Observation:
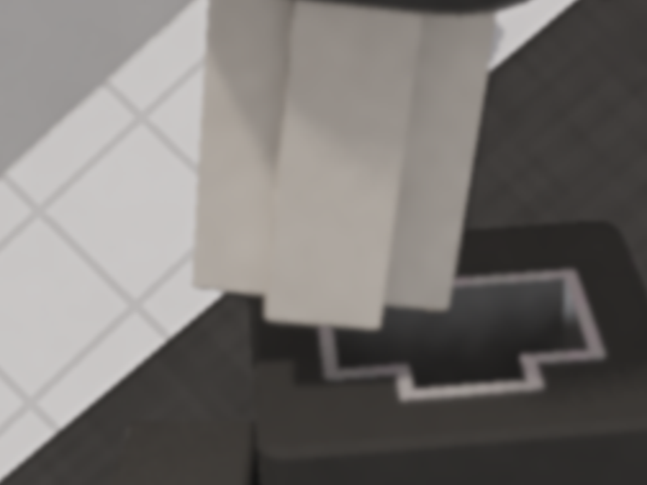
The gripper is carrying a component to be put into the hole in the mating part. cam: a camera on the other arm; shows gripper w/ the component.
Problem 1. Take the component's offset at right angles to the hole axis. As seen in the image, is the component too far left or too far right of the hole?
Too far left
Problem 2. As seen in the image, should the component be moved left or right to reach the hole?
Right
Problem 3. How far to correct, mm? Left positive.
-6 mm
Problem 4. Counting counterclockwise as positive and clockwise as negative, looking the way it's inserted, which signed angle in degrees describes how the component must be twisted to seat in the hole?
1.8°
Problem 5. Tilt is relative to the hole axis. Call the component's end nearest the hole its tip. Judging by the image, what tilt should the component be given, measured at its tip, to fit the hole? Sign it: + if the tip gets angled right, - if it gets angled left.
9.4°
